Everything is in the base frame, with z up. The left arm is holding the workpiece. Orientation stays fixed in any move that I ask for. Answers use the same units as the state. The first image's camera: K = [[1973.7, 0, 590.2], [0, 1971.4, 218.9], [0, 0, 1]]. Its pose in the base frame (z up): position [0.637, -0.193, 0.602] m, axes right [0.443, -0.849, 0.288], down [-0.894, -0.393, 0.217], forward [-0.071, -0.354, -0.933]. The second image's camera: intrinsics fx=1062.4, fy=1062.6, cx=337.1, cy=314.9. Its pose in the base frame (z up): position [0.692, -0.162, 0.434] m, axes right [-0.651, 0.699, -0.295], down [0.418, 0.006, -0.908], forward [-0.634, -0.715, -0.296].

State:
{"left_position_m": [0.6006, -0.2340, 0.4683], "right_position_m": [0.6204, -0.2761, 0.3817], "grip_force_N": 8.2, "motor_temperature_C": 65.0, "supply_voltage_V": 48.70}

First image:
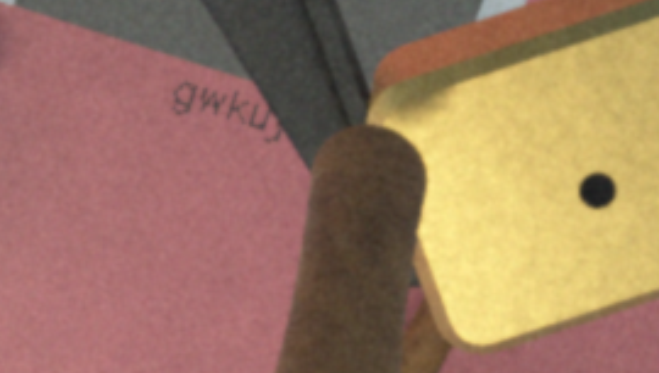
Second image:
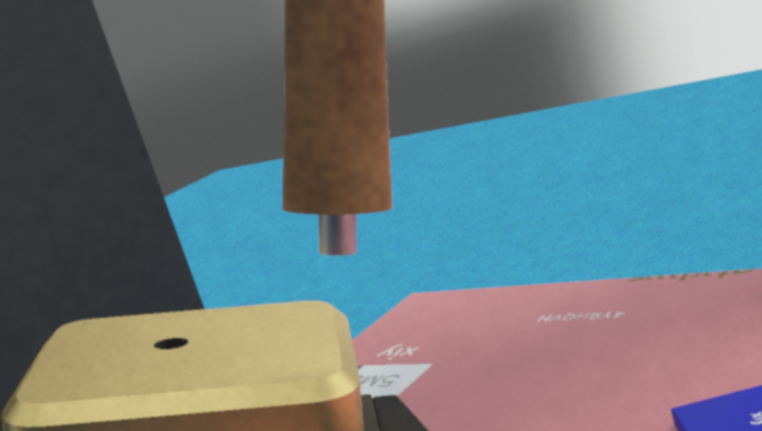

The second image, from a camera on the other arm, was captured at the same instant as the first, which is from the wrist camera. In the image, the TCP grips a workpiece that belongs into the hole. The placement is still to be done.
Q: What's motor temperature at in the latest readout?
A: 65.0 C
